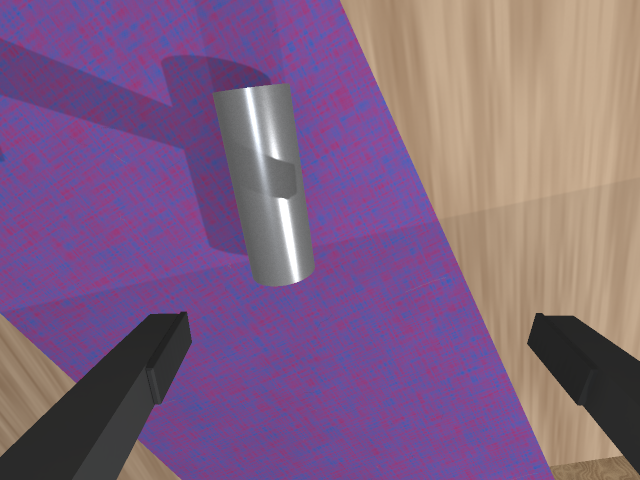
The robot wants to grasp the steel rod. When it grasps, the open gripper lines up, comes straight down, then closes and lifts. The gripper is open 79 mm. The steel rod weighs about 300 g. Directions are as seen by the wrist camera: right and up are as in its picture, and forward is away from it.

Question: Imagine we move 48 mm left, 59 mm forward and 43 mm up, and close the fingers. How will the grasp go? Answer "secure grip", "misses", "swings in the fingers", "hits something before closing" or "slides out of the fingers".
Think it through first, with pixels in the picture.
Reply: Open fingertips: (124, 183) and (322, 184)
Their height above the table: 7 mm
Way in: clear.
The fingers overlap it by 20 mm from their tips.
Width at the pads: 26 mm
Once gripped, the pads press on it head-on.
Weight: about 300 g
Center of mass: (269, 188), 0 mm horizontally from the middle of where it's gripped
The pads can hold that.
Answer: secure grip

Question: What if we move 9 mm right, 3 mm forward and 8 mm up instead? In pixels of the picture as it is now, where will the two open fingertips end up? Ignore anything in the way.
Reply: (232, 291) and (562, 293)

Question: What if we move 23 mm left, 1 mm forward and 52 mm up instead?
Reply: (92, 104) and (431, 106)

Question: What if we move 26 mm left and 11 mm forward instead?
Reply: (104, 316) and (405, 317)

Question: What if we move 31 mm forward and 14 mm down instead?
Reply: (226, 347) and (472, 348)

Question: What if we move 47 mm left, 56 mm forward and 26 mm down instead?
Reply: (123, 358) and (325, 359)

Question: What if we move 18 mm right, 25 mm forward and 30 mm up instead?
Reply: (278, 206) and (540, 207)

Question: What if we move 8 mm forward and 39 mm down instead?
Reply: (201, 472) and (512, 473)
